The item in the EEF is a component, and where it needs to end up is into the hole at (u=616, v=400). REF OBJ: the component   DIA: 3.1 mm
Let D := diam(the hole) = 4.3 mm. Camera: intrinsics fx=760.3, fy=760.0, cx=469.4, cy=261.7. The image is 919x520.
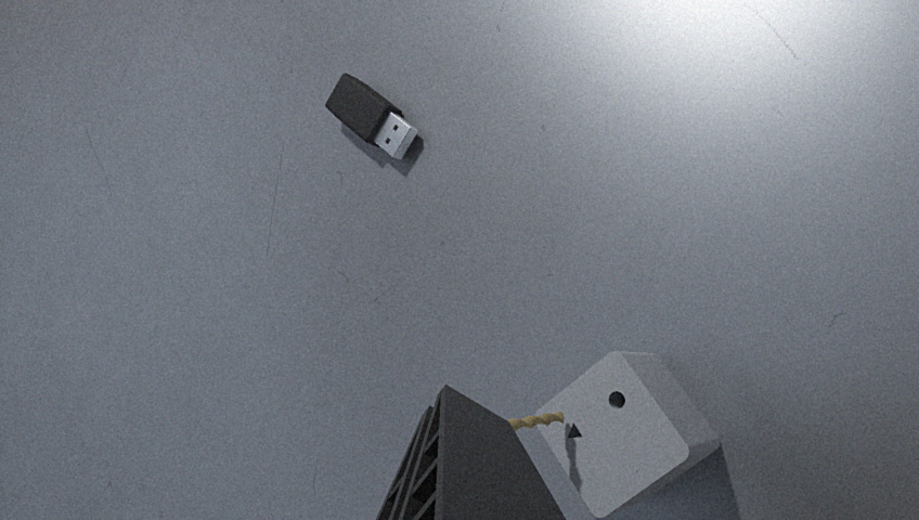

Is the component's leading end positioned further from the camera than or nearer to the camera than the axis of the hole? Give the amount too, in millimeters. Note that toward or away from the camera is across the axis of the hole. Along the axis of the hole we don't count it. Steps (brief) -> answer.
Leading end at (561, 417), hole at (616, 400)
Gap along the axis ≈ 3.0 mm
Pushed straight in, it lands at (566, 416)
Its miss has a component of 52.0 px further from the camera
Scale that way ≈ 3.71 px/mm
Offset = 52.0 / 3.71 = 14.0 mm
So: Further, 14.0 mm
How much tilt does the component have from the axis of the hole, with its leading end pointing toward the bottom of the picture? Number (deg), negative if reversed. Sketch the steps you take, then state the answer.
Leading end at (561, 417)
20 mm back along its center line: (521, 424)
If it were straight, that would be at (523, 421)
The difference has a component of 2.3 px toward the bottom of the picture
At about 4.48 px/mm, that's 2.3 / 4.48 = 0.5 mm
Its tail end leans asin(0.5 / 20) = 1° that way, so its leading end points toward the top of the picture
So: -1
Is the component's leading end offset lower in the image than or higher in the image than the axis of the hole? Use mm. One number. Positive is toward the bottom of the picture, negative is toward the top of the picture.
2.7
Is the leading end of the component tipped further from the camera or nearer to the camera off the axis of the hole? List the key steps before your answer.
If it were straight, the component would be seen about 26° from end-on
It's seen about 28° from end-on
Its tail end leans 28 - 26 = 2° further from the camera, so its leading end points nearer to the camera
So: Nearer
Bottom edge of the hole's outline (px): (618, 409)
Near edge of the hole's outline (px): (625, 399)
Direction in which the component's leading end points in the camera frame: [0.56, 0.09, 0.82]
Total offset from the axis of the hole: 14.3 mm
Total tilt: 3°
